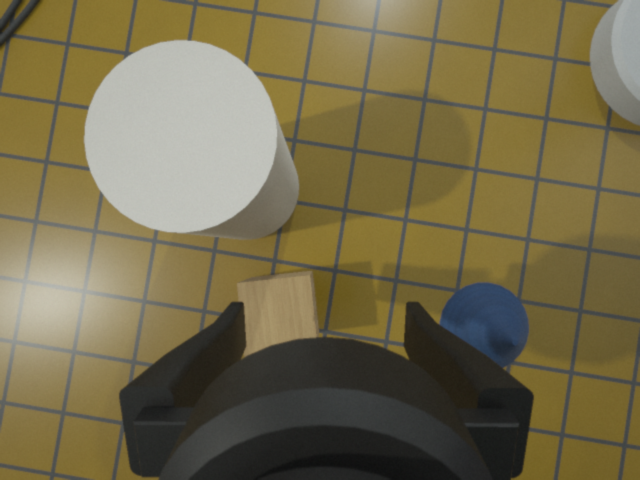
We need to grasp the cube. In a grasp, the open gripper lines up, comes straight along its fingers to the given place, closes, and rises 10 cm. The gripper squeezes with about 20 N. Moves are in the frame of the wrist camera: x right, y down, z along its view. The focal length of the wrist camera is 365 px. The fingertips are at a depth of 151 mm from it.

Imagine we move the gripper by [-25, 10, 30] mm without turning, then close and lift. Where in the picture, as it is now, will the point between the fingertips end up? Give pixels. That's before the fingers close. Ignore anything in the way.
[273, 330]

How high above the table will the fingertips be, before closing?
45 mm

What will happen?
The fingers miss it, and close on air.

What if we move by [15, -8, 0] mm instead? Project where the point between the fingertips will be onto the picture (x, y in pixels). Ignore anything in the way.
[361, 305]

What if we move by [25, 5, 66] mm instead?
[366, 308]

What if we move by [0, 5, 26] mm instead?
[324, 324]

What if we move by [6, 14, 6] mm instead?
[337, 353]

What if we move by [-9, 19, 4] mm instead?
[303, 367]

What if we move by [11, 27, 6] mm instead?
[351, 385]

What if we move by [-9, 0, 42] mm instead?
[306, 306]

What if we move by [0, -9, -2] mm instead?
[324, 305]
